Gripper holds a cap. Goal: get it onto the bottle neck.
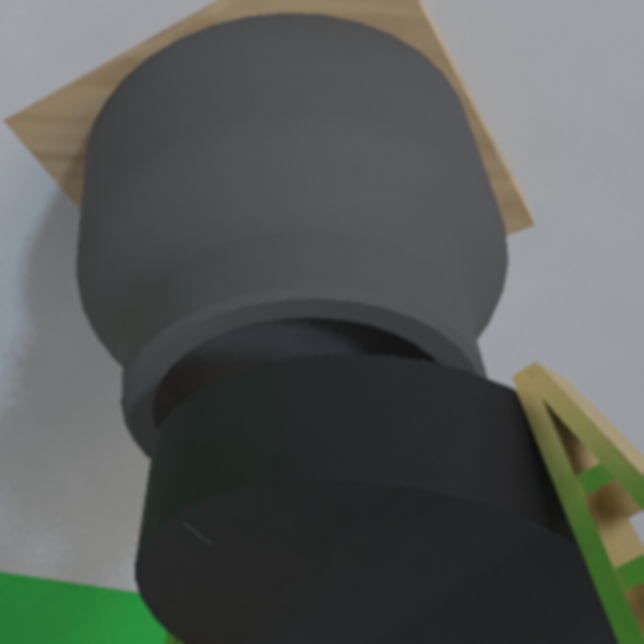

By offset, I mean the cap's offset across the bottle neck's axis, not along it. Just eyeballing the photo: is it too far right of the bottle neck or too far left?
It's too far right.
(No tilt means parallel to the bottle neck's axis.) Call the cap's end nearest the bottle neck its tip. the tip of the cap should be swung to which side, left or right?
left
